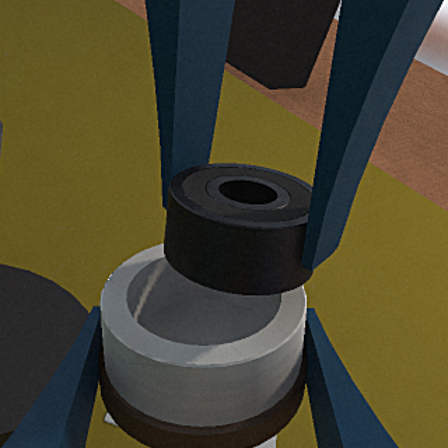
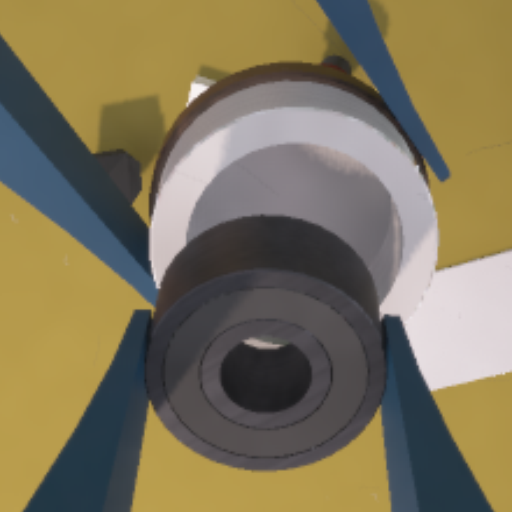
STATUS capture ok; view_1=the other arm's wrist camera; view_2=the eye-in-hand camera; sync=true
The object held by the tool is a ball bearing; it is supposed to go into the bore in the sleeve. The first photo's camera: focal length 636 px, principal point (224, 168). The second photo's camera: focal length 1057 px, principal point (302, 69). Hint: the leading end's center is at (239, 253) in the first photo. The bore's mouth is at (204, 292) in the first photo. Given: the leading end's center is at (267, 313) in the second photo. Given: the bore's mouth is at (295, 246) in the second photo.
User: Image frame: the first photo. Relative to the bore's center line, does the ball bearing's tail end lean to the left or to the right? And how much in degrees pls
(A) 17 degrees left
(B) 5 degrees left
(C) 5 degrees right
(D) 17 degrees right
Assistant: C

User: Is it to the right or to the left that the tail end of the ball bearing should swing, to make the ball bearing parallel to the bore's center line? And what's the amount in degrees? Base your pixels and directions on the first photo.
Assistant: Left, 5 degrees

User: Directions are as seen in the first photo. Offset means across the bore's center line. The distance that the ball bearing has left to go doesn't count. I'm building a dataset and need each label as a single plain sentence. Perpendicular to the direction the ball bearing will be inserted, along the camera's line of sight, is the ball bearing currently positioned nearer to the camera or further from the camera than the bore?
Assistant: It is positioned further from the camera.

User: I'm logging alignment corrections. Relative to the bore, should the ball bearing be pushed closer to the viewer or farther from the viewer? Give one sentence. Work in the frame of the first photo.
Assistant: It should be pushed closer to the viewer.

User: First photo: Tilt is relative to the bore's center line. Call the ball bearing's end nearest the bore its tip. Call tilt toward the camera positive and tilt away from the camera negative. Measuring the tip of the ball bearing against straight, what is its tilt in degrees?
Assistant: +5°

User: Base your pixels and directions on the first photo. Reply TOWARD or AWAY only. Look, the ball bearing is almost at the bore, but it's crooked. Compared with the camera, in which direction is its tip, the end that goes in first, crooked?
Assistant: TOWARD

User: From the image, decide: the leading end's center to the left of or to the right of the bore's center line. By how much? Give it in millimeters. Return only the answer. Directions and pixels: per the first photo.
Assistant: Right, 7.6 mm

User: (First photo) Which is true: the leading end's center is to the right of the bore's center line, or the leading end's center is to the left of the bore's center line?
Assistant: Right
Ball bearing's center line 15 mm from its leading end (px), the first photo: (248, 192)
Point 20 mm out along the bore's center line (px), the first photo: (205, 215)
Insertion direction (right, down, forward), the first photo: [-0.02, 0.90, 0.44]
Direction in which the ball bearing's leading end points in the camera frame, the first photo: [-0.12, 0.93, 0.36]
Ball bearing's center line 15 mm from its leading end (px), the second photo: (265, 375)
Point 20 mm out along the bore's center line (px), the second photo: (301, 305)
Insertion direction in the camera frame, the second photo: [-0.05, -0.25, 0.97]
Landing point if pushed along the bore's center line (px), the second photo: (266, 288)
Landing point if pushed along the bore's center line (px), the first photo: (237, 283)
